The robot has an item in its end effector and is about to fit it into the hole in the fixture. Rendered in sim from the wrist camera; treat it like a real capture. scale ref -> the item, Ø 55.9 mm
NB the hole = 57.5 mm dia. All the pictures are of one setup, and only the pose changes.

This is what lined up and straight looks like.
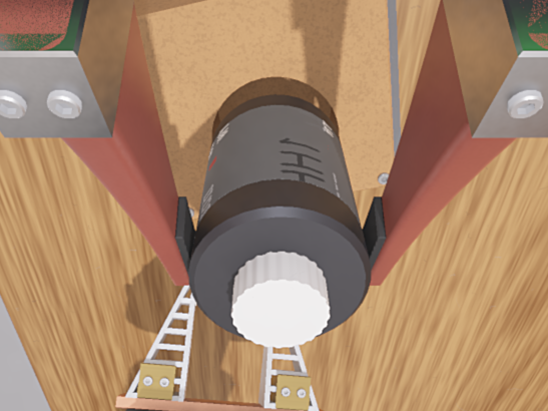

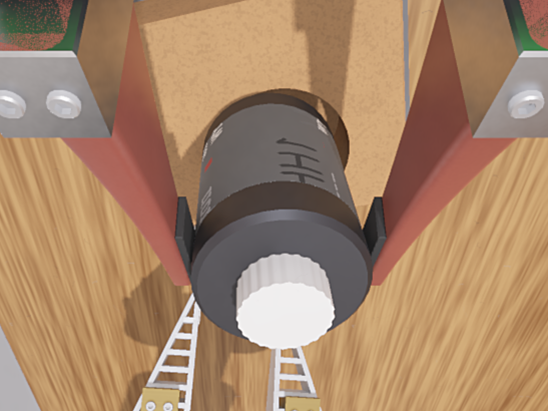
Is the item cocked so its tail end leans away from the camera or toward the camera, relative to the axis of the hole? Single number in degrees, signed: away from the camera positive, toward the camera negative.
1
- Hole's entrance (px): (282, 154)
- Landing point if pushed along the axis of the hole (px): (268, 153)
